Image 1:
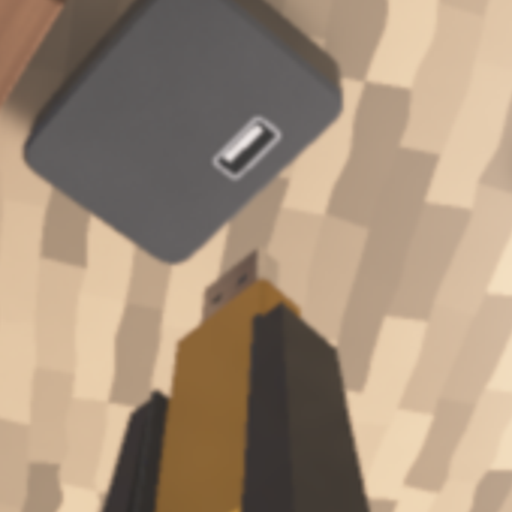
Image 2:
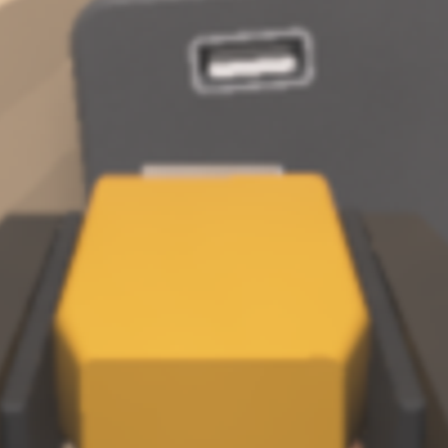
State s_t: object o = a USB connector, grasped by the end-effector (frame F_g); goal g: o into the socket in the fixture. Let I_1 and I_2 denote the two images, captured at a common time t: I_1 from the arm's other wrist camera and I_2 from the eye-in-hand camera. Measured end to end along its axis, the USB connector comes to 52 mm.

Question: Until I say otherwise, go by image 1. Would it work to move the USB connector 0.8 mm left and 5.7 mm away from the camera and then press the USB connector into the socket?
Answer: No. Twist the USB connector 5° counterclockwise, as seen from its rear end. Then make that move, and guide it straight in.
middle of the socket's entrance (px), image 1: (246, 148)
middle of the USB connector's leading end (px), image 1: (241, 275)
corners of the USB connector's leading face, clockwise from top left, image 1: (203, 288), (259, 245), (280, 262), (224, 305)
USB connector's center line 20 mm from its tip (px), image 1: (235, 362)
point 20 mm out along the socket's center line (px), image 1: (242, 202)
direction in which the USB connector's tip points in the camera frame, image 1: [-0.01, -0.61, 0.79]
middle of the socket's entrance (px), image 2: (251, 61)
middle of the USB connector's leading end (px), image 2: (211, 190)
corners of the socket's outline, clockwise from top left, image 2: (195, 43), (304, 34), (307, 78), (199, 88)
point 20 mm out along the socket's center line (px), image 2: (256, 92)
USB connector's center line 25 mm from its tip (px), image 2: (211, 273)
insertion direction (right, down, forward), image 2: [-0.01, -0.21, 0.98]
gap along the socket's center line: 49.7 mm
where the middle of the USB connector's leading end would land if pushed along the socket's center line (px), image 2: (211, 88)
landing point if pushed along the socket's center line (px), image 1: (252, 122)
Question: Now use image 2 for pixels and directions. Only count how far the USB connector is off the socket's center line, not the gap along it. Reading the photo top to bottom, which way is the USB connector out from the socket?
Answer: Toward the bottom
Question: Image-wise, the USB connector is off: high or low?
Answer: Low
